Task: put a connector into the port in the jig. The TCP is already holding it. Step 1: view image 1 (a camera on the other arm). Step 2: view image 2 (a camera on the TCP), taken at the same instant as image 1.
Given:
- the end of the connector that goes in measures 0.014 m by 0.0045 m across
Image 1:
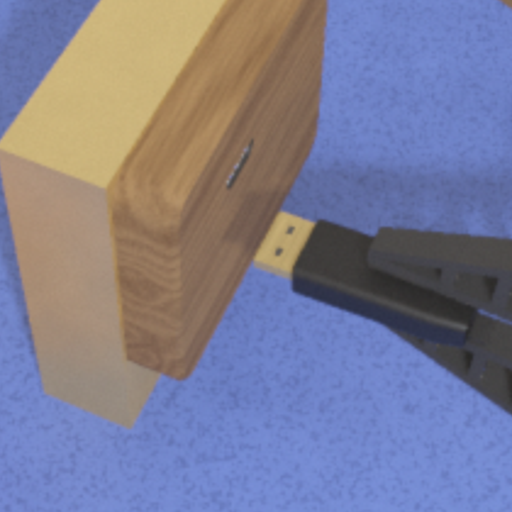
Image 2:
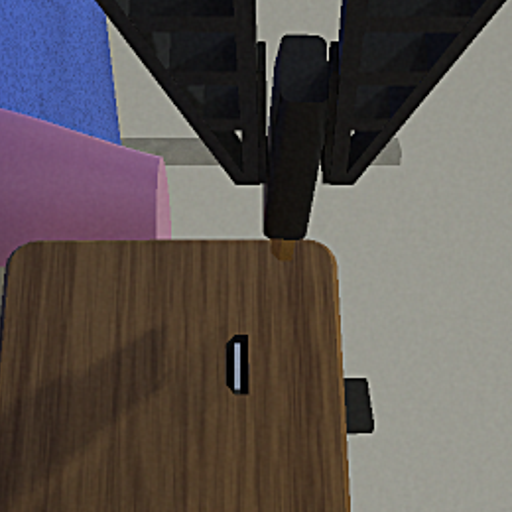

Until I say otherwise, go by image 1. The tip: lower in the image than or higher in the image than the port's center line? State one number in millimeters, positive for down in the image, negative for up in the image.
13.7
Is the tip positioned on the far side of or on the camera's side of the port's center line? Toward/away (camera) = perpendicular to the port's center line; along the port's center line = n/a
Camera's side
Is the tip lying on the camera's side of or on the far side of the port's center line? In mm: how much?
20.9 mm to the camera's side
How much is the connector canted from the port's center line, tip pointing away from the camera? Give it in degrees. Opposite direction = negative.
2
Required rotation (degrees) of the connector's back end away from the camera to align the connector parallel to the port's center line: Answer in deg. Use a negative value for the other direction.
2
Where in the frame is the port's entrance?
(240, 165)
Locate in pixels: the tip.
(266, 240)
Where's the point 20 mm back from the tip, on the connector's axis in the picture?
(353, 271)
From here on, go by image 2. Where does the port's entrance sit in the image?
(237, 364)
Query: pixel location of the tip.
(280, 233)
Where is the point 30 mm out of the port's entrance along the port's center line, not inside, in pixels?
(235, 295)
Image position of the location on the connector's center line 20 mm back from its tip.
(289, 172)
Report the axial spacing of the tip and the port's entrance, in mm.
16.4
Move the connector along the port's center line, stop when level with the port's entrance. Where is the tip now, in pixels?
(278, 273)
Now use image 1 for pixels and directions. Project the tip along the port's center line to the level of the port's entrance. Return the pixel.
(197, 214)
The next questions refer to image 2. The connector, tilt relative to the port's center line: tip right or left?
Left
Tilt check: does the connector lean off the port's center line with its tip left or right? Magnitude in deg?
3 degrees left
